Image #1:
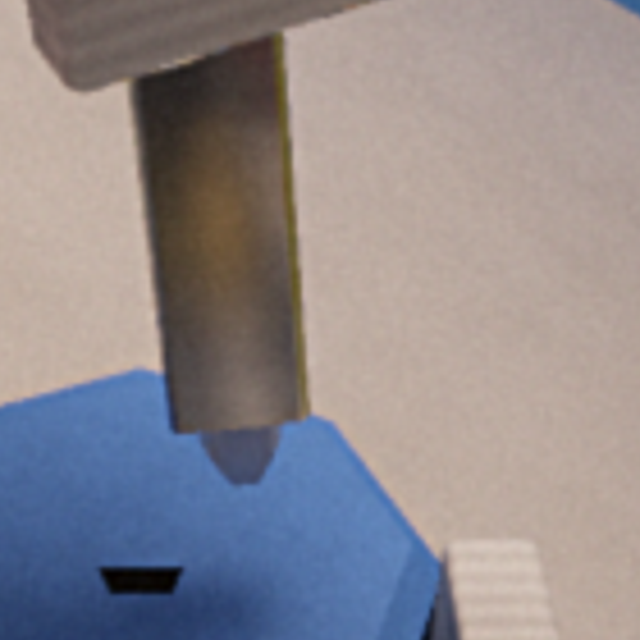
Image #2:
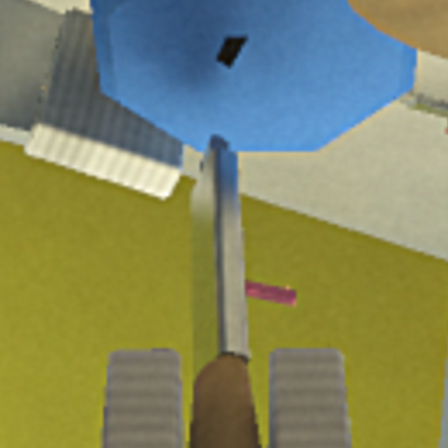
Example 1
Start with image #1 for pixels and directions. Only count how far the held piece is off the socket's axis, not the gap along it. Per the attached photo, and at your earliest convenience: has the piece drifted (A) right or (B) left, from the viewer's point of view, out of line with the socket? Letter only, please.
A

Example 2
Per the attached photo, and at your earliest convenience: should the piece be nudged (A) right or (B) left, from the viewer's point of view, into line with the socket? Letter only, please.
B

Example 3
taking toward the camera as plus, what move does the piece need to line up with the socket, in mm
+1 mm

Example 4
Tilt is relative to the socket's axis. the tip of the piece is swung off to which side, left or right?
right

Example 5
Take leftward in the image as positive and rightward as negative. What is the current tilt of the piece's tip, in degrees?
-6°

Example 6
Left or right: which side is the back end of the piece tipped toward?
Left
